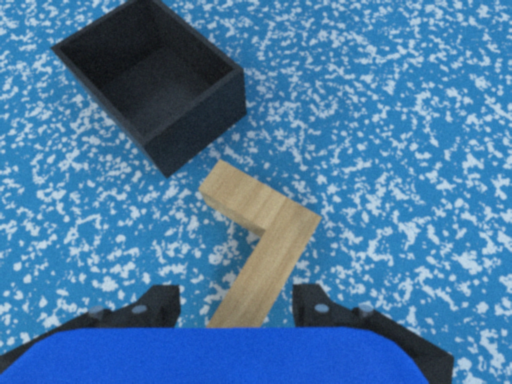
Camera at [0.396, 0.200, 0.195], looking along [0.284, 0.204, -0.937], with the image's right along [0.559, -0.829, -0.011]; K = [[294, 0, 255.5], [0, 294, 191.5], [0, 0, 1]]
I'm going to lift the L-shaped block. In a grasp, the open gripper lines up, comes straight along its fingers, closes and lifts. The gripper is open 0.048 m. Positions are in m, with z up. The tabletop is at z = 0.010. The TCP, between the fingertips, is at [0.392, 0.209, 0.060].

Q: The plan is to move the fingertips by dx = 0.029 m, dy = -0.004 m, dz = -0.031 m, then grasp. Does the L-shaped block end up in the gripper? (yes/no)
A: yes

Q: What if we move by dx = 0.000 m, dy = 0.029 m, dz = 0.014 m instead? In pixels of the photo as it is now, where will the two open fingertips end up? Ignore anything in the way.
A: [117, 256] and [235, 255]

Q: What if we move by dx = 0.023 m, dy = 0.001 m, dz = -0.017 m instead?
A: [216, 257] and [310, 257]

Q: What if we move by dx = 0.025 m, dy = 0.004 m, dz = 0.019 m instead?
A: [200, 236] and [321, 235]

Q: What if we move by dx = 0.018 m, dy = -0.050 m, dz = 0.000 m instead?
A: [301, 331] and [417, 330]

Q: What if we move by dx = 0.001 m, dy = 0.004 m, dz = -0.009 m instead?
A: [179, 290] and [282, 290]

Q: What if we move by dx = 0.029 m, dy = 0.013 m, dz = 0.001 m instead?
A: [197, 226] and [301, 225]

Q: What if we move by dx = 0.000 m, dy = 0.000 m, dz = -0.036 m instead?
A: [197, 299] and [285, 298]
